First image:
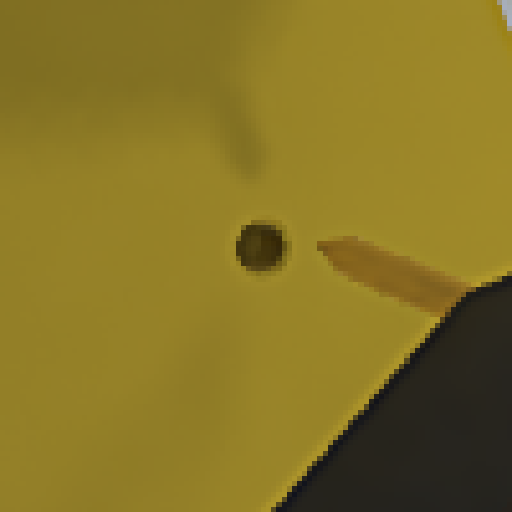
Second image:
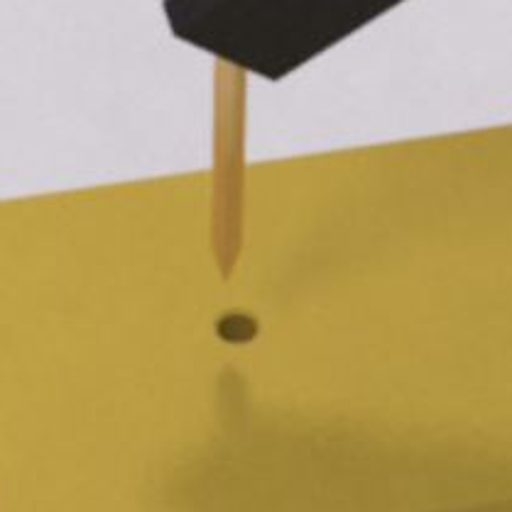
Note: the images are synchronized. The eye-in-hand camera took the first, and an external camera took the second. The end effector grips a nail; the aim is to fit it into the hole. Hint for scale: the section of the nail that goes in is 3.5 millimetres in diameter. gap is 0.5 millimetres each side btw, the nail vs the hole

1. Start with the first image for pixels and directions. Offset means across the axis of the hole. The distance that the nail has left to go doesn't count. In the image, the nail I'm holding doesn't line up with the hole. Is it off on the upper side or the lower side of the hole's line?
upper
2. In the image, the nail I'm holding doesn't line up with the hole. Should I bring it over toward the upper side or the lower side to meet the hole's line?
lower
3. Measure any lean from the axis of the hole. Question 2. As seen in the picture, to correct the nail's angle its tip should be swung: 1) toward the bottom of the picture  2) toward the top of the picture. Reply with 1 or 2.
1
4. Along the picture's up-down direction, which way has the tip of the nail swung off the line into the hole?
Upward
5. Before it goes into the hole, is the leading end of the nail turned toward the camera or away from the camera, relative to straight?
toward
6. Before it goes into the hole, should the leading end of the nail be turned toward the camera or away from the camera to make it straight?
away
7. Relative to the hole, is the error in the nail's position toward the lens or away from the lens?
Away from the lens
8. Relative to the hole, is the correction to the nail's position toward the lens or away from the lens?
Toward the lens
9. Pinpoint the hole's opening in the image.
(262, 248)
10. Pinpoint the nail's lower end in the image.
(319, 243)
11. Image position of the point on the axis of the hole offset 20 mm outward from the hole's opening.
(376, 275)
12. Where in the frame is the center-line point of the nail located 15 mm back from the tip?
(411, 282)
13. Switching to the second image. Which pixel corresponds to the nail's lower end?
(225, 280)
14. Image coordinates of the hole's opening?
(237, 326)
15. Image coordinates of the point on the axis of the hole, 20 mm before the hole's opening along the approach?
(238, 201)
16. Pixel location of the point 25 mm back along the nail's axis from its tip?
(229, 101)
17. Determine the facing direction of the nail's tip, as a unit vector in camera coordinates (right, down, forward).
[-0.01, 0.76, 0.64]
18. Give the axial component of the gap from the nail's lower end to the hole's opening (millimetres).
9 mm
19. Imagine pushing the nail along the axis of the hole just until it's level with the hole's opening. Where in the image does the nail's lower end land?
(225, 332)
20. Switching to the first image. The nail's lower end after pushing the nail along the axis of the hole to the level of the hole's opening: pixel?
(273, 233)
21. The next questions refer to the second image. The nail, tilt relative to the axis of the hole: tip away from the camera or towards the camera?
towards
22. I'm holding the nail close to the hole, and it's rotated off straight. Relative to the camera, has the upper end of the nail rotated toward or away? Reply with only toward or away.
away
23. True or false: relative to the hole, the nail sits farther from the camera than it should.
False
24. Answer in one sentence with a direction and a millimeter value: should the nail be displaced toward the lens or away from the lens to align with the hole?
It should be displaced 1 mm away from the lens.
